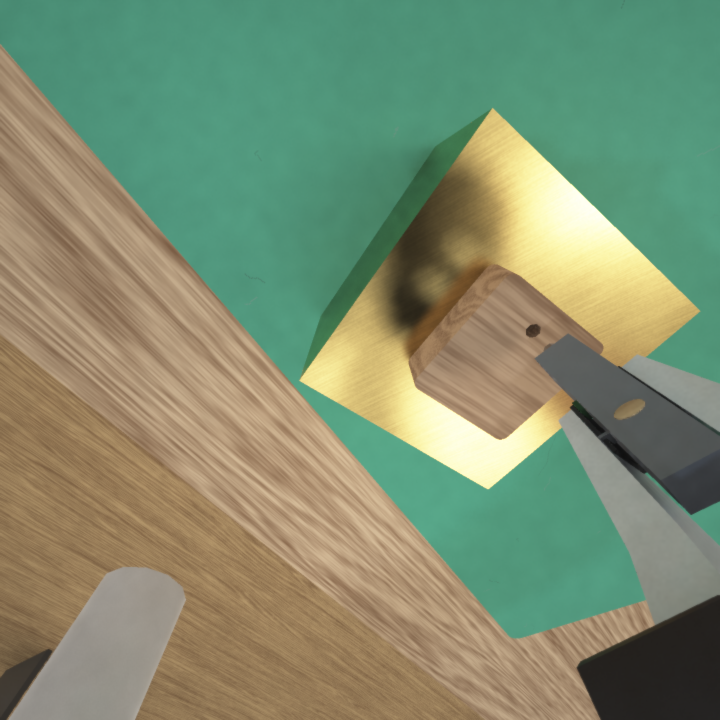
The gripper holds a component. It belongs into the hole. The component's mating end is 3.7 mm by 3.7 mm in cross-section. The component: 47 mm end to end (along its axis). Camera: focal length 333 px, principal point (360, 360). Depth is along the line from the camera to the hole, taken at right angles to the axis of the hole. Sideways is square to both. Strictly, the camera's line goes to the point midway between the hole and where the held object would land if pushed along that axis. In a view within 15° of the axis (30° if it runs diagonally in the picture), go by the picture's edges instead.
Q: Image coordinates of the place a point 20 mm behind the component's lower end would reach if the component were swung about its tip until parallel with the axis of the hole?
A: (596, 386)
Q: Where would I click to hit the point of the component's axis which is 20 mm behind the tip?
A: (595, 387)
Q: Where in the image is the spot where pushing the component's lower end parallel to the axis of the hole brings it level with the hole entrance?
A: (535, 337)
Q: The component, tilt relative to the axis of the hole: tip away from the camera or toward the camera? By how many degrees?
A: 0°
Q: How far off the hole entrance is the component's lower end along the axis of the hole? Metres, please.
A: 0.009 m
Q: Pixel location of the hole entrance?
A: (533, 331)
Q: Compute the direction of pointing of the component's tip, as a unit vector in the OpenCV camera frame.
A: [0.01, -0.44, 0.90]
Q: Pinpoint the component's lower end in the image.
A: (550, 349)
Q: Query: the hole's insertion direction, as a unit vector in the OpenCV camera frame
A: [0.00, -0.44, 0.90]
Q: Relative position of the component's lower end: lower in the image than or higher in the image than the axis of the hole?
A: lower
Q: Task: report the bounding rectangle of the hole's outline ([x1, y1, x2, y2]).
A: [526, 324, 540, 337]
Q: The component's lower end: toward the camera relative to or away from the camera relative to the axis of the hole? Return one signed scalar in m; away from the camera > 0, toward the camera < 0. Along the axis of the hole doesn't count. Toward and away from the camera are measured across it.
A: 0.002
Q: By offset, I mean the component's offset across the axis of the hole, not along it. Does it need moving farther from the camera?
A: No.
